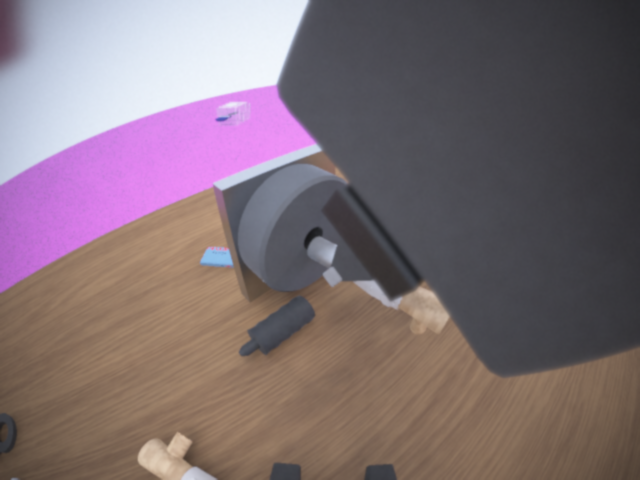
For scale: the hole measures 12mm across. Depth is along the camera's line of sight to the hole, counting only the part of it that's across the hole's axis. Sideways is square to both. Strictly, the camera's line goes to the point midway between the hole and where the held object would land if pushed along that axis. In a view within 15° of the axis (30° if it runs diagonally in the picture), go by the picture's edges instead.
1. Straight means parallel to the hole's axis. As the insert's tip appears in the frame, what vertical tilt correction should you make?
Tip tilted up
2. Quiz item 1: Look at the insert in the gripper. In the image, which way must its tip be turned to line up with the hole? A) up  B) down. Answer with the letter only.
A
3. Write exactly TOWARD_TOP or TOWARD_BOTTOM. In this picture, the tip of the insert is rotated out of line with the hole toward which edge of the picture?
TOWARD_BOTTOM
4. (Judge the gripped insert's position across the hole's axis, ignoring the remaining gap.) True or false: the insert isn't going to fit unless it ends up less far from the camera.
True
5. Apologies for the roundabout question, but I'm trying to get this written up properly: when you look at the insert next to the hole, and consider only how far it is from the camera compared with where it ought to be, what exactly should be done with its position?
Move it closer to the camera
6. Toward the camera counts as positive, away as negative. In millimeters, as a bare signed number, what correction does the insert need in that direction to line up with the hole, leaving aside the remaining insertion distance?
4
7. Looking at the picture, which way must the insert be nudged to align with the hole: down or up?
Up
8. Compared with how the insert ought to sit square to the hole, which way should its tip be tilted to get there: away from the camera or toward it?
Away from the camera
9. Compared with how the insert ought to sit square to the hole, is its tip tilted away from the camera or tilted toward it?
Toward it
